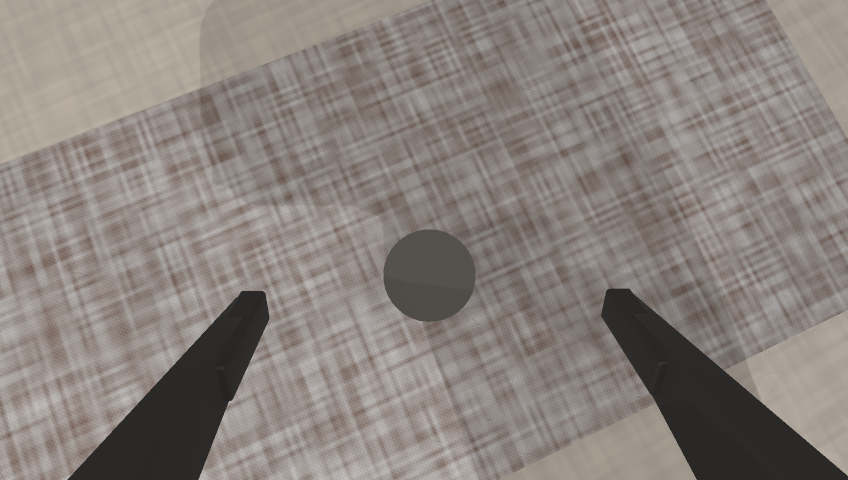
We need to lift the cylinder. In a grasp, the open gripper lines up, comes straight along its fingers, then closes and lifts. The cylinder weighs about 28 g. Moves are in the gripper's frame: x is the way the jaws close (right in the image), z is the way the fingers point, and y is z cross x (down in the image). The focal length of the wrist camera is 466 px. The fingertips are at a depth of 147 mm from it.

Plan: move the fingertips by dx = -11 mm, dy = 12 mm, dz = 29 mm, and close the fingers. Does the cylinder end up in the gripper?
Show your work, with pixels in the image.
Open fingertips: (263, 288) and (539, 286)
Their height above the table: 25 mm
Way in: clear.
The fingers overlap it by 17 mm from their tips.
Width at the pads: 32 mm
Once gripped, the pads press on it head-on.
Weight: about 28 g
Center of mass: (427, 278)
The pads can hold that.
Answer: Yes
